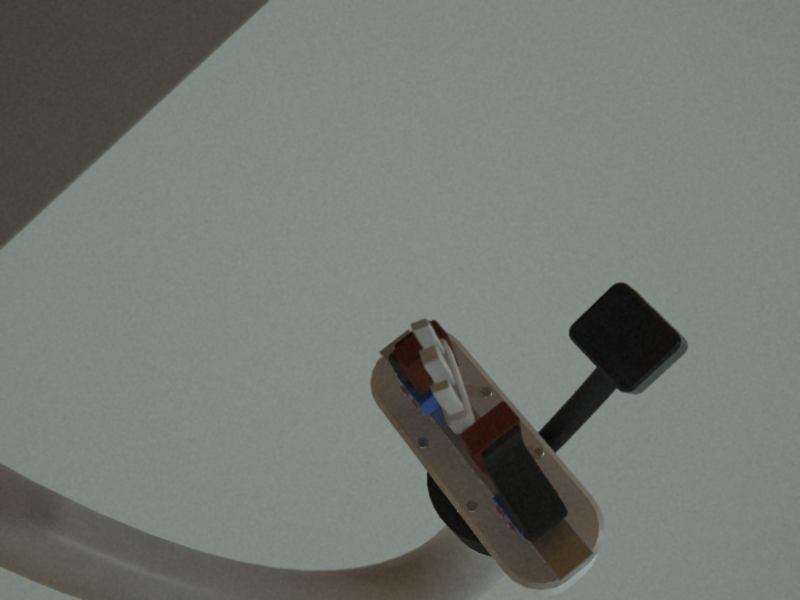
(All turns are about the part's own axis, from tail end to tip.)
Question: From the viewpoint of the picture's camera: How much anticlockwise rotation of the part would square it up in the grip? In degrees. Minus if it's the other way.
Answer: 20
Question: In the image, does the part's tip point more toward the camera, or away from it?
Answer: Toward
